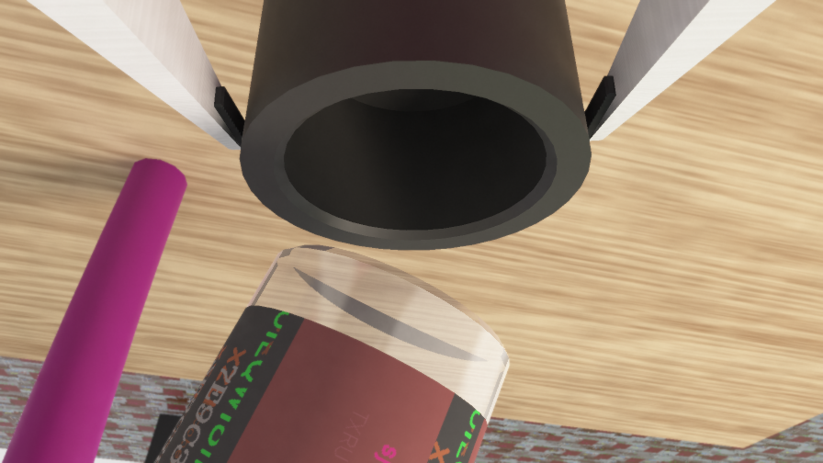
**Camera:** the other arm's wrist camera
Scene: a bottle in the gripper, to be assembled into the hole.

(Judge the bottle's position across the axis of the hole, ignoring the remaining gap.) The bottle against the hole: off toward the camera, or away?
away

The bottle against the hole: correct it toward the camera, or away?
toward the camera

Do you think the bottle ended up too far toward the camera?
No

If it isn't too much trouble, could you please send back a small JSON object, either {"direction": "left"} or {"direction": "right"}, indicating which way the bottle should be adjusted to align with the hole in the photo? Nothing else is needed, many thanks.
{"direction": "right"}

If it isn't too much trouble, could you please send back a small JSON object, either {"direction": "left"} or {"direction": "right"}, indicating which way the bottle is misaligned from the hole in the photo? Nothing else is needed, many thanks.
{"direction": "left"}

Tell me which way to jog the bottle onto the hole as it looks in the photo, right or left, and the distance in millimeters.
Right, 4.7 millimeters

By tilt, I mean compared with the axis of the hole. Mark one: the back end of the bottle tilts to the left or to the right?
left
